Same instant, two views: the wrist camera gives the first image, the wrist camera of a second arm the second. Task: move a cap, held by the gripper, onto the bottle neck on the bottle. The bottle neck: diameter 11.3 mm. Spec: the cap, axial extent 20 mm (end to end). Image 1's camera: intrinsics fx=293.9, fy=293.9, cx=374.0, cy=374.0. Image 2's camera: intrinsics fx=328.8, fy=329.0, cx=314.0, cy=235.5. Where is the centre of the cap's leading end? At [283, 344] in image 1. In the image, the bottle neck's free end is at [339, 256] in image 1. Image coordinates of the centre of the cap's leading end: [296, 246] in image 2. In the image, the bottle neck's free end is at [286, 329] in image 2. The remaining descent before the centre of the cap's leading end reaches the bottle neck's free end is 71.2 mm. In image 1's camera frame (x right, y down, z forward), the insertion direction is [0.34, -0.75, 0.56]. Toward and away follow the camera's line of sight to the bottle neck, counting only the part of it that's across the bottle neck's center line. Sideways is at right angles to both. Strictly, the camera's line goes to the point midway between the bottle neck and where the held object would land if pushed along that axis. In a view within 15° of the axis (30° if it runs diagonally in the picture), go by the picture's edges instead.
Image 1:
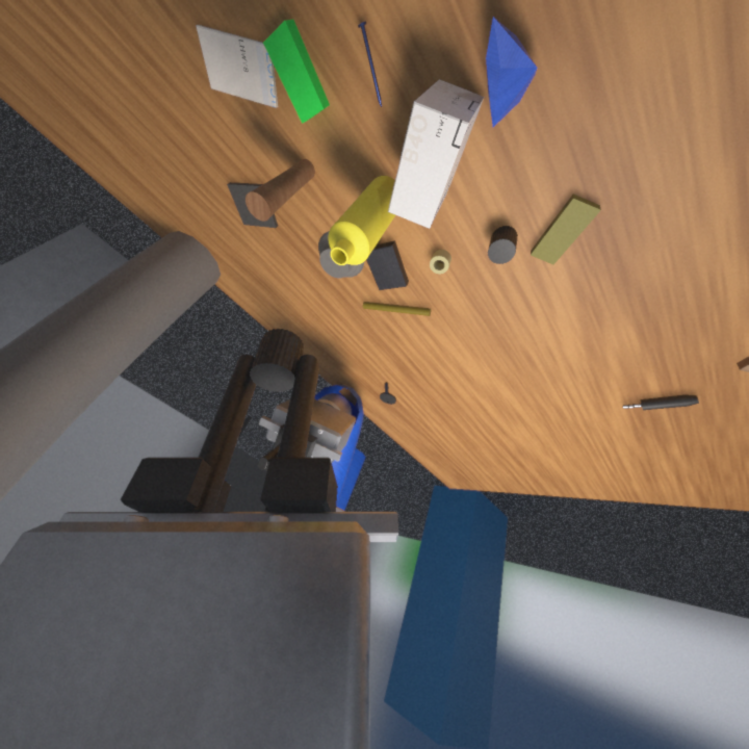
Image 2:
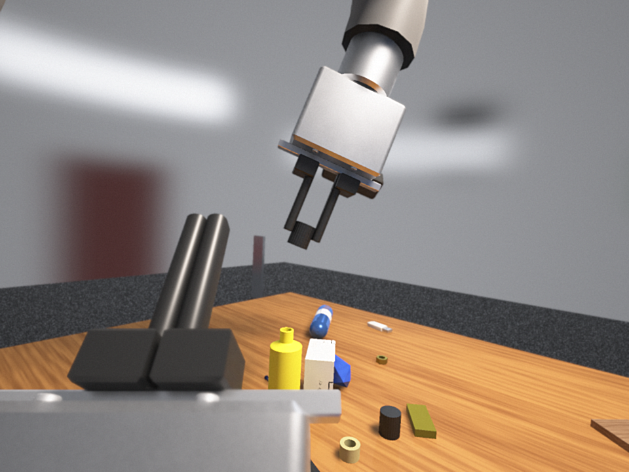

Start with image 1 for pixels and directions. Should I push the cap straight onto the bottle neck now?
No. Swing the cap's rear end 14° to the left and 15° away from the viewer, pivoting on its leading end. Shift the cap 4 mm to the left and 3 mm away from the viewer. Then slide it straight on.
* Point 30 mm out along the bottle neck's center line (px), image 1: [315, 287]
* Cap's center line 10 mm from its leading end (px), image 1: [278, 360]
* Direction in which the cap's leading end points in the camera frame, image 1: [0.00, -0.76, 0.65]
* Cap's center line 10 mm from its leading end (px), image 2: [301, 235]
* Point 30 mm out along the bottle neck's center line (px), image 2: [288, 294]
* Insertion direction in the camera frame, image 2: [-0.05, 1.00, 0.05]
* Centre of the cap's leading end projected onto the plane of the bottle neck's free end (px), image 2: [292, 329]
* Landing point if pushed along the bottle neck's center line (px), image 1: [347, 257]
